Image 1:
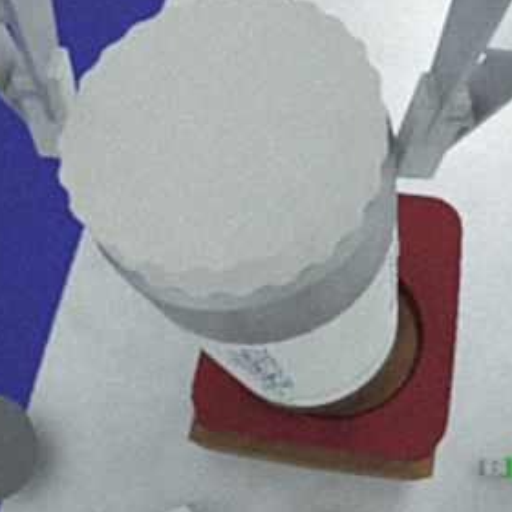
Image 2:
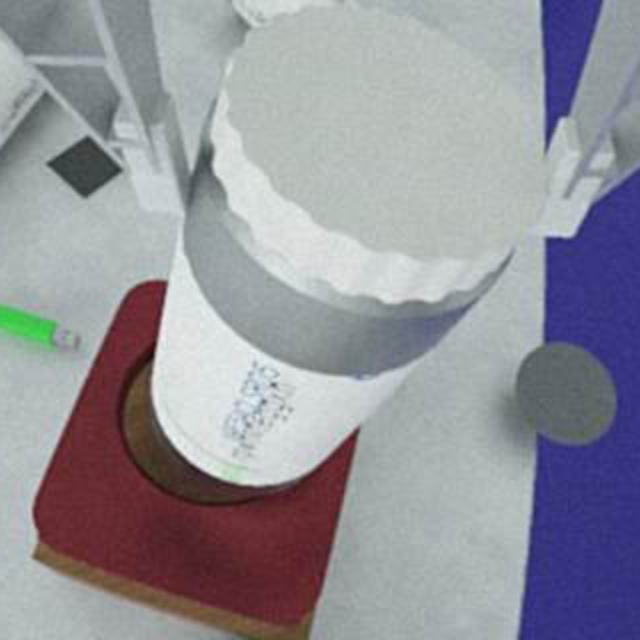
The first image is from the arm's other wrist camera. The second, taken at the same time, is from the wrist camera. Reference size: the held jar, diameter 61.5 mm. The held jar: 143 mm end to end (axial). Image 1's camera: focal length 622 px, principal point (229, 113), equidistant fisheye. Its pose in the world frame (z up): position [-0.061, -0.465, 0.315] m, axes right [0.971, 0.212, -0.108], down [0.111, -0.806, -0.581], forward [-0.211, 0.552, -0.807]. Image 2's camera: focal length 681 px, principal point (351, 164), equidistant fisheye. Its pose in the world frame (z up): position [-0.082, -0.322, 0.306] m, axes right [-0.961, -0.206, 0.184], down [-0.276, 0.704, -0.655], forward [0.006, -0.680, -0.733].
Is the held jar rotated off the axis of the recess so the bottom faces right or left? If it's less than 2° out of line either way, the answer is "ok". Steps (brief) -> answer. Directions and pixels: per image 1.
Bottom at (312, 332)
50 mm back along its center line: (293, 289)
If it were straight, that would be at (315, 287)
The difference has a component of 21.5 px left
At about 3.36 px/mm, that's 21.5 / 3.36 = 6.4 mm
Its top leans asin(6.4 / 50) = 7° that way, so its bottom points right
So: Right

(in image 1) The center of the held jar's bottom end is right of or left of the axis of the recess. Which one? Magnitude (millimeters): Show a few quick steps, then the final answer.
Bottom at (312, 332), recess at (336, 332)
Gap along the axis ≈ 3.9 mm
Pushed straight in, it lands at (312, 334)
Its miss has a component of 23.1 px left
Scale that way ≈ 2.65 px/mm
Offset = 23.1 / 2.65 = 8.7 mm
So: Left, 8.7 mm

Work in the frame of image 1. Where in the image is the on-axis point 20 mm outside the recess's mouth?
(339, 317)

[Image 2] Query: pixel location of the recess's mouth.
(214, 411)

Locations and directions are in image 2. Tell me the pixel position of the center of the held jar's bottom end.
(241, 409)

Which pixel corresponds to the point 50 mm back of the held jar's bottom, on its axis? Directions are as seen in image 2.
(273, 349)

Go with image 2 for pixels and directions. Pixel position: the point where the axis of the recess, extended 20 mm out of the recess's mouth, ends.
(215, 389)

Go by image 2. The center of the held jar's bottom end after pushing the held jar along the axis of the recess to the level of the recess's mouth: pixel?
(240, 413)
